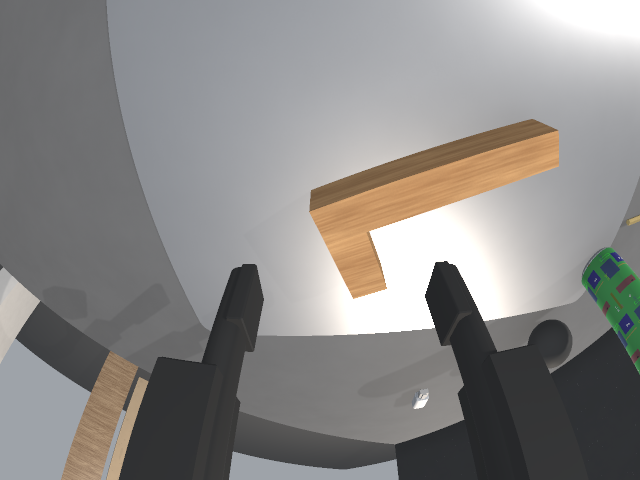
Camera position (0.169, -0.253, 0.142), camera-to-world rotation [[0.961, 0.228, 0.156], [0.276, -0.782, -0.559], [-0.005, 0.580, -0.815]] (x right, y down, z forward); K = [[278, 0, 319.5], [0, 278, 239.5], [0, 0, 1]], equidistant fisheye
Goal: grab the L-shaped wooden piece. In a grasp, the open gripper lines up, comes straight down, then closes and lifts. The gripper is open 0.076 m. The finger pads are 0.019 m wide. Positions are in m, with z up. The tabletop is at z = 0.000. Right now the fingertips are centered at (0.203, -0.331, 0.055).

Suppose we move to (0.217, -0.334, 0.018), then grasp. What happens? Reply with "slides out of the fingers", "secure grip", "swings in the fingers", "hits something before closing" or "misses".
secure grip

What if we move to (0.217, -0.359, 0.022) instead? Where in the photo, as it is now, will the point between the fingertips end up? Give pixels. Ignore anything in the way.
(349, 280)

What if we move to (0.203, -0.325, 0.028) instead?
(346, 236)

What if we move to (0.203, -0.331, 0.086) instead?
(352, 341)

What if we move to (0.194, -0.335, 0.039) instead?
(325, 259)

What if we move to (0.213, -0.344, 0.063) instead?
(359, 317)

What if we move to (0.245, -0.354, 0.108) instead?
(427, 417)

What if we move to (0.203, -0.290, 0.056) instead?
(384, 202)

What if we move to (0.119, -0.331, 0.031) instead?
(182, 210)
